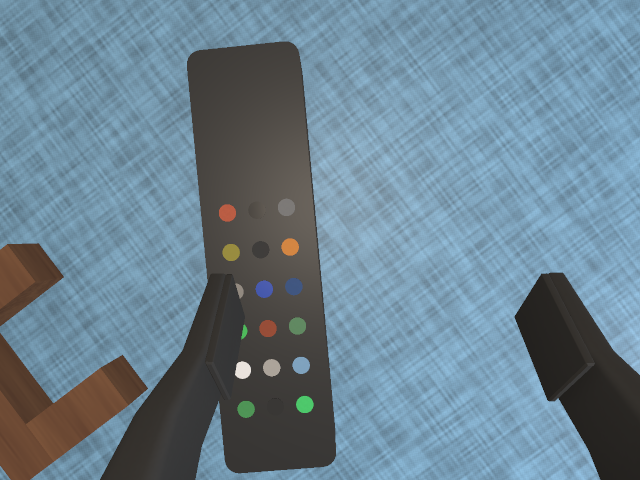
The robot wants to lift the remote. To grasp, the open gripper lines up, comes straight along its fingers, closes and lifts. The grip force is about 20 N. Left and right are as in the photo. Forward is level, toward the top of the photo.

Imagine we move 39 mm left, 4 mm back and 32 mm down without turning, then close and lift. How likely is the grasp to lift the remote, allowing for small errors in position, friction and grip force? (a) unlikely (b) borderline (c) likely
c
